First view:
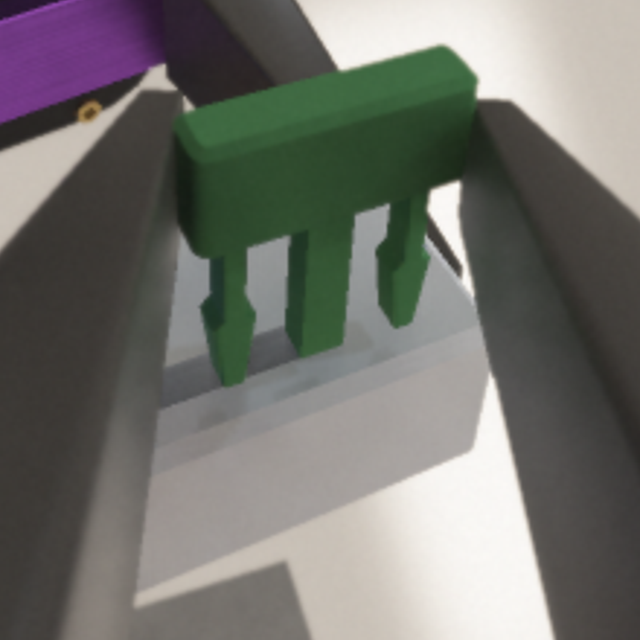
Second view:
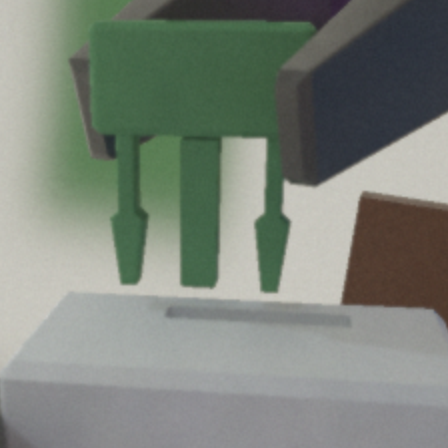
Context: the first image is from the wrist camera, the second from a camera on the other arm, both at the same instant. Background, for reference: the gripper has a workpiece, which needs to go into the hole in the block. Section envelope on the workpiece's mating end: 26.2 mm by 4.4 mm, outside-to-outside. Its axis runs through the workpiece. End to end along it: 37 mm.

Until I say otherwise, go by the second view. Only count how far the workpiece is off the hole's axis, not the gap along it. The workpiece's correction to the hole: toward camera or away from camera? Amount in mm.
Toward camera, 3.9 mm.
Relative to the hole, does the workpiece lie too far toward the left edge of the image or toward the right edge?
It lies too far toward the left edge.
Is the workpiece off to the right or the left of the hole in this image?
The left
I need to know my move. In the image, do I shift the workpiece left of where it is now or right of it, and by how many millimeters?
Right of it, 8.6 mm
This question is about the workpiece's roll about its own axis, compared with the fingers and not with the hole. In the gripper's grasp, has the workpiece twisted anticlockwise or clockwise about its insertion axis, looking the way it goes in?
Anticlockwise
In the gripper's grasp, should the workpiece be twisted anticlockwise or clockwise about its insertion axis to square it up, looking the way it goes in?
Clockwise
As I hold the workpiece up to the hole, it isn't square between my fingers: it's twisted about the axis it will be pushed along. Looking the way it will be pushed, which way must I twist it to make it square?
Clockwise
